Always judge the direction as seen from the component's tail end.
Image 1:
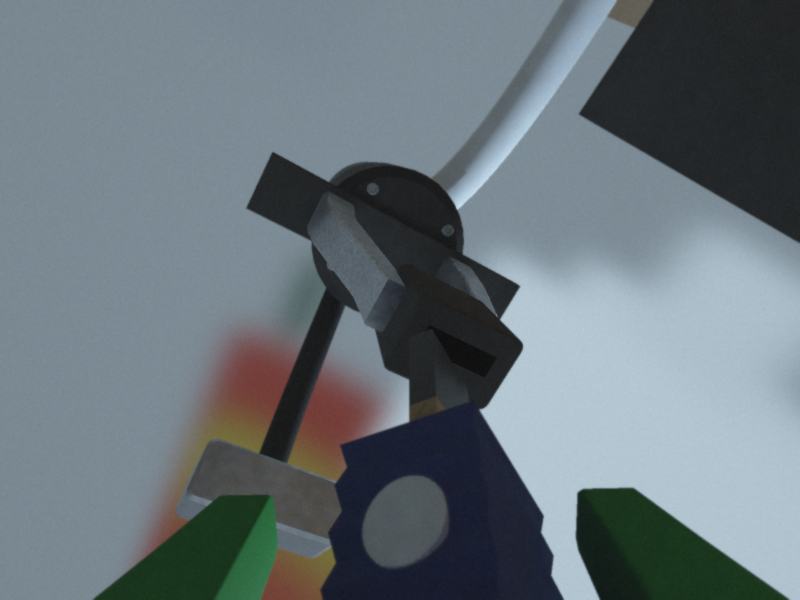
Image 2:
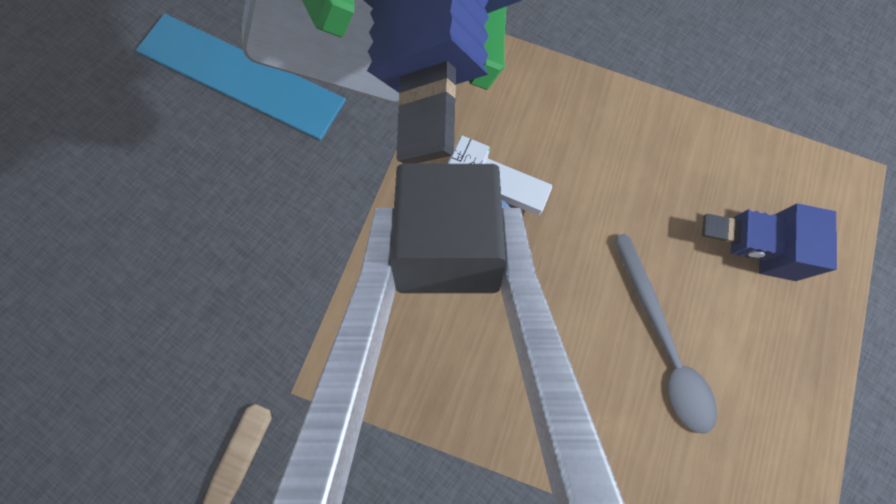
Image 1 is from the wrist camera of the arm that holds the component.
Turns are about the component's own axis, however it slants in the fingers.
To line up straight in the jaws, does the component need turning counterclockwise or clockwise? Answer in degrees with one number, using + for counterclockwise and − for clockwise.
-24
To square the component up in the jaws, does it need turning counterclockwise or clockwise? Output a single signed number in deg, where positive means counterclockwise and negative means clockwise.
-24
